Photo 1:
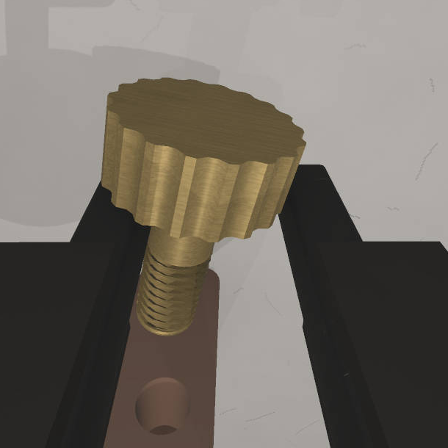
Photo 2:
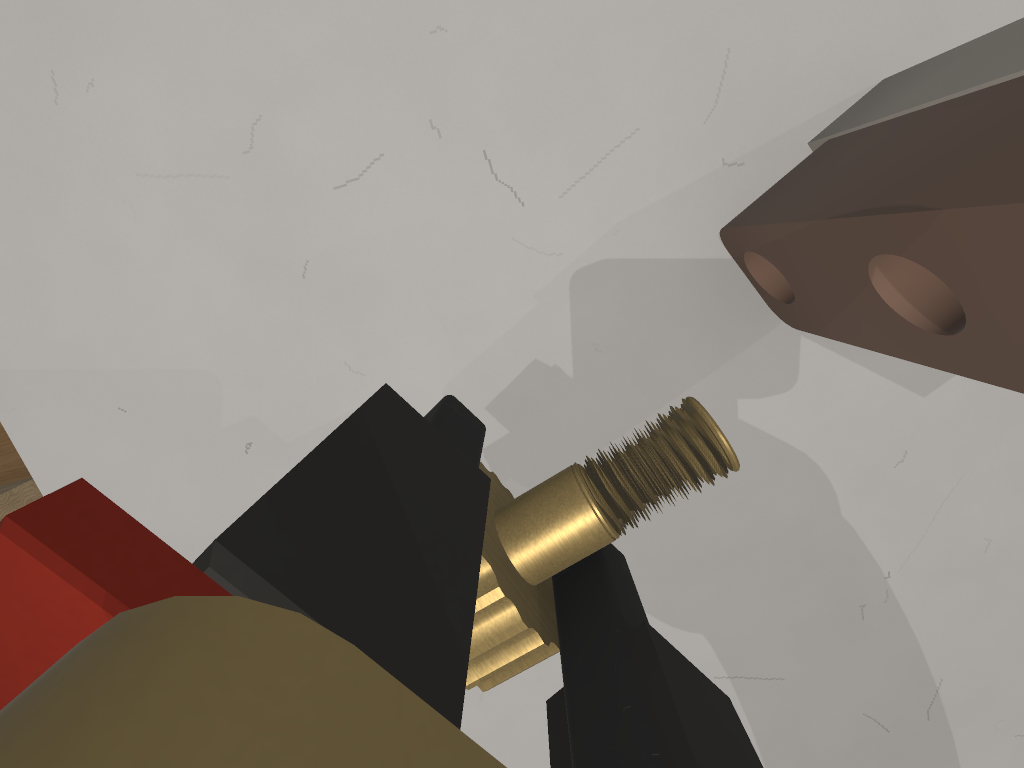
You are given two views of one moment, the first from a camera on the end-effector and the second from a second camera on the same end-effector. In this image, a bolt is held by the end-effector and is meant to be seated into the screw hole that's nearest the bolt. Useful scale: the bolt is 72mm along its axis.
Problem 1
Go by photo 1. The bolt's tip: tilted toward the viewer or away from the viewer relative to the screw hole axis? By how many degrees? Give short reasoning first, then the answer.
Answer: Tip at (165, 311)
50 mm back along its center line: (192, 188)
If it were straight, that would be at (166, 184)
The difference has a component of 1.9 px toward the viewer
At about 2.02 px/mm, that's 1.9 / 2.02 = 0.9 mm
Its back end leans asin(0.9 / 50) = 1° that way, so its tip points away from the viewer
=> away, 1°

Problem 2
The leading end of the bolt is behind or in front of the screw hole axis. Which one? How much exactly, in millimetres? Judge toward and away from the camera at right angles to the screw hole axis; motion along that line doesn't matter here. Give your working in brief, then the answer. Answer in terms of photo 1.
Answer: Photo 1: tip at (165, 311), screw hole at (163, 404)
Photo 2: tip at (714, 431), screw hole at (913, 295)
Let g be the gap along the axis, d the offset away from photo 1's camera, and s the offset to the right in photo 1
s ≈ 0.6 mm
In photo 1 it looks 26.3 mm out along the axis: 0.47 g + 0.88 d = 26.3
In photo 2 it looks 43.8 mm out along the axis: 0.91 g + 0.39 d - 0.16 s = 43.8
Solving: g = 45.9 mm, d = 5.3 mm
=> behind, 5.3 mm

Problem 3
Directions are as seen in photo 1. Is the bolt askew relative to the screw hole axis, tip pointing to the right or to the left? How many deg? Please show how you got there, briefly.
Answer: Tip at (165, 311)
50 mm back along its center line: (192, 188)
If it were straight, that would be at (166, 184)
The difference has a component of 26.5 px to the right
At about 3.73 px/mm, that's 26.5 / 3.73 = 7.1 mm
Its back end leans asin(7.1 / 50) = 8° that way, so its tip points to the left
=> left, 8°
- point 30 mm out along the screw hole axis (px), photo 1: (163, 355)
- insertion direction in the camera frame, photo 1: [-0.07, 0.87, 0.49]
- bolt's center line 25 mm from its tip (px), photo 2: (617, 487)
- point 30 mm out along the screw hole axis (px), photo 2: (787, 391)
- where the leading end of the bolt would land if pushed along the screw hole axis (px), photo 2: (895, 293)
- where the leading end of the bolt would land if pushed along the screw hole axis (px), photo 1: (164, 390)

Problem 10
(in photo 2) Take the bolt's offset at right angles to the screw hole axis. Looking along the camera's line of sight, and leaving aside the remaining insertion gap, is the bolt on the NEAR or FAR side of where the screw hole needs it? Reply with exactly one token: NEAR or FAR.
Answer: FAR
